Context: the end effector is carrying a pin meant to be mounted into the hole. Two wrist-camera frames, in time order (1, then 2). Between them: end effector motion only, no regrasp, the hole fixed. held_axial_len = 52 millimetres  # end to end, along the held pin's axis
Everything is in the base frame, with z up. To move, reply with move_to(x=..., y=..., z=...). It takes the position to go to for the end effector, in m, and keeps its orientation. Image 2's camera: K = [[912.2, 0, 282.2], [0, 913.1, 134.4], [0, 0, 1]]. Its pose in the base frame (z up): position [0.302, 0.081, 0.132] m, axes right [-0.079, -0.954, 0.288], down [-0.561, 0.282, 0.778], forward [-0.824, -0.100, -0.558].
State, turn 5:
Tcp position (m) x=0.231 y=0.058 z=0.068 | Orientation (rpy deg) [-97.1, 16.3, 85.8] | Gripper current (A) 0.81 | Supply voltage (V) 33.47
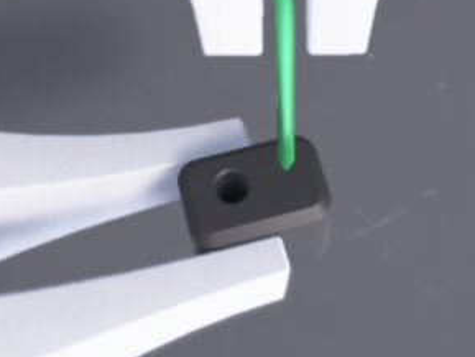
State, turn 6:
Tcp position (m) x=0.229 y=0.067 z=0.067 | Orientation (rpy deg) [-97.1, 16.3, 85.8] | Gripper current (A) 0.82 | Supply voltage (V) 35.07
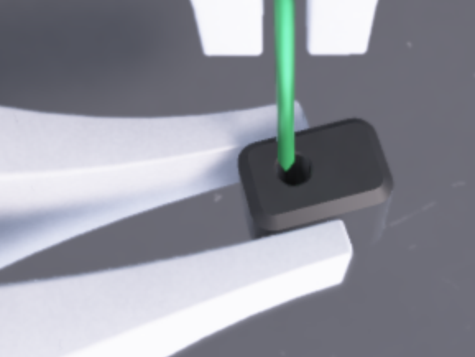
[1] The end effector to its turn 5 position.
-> move_to(x=0.231, y=0.058, z=0.068)
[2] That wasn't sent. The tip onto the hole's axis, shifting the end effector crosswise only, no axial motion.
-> move_to(x=0.229, y=0.066, z=0.066)
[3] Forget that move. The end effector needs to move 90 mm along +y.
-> move_to(x=0.229, y=0.157, z=0.067)
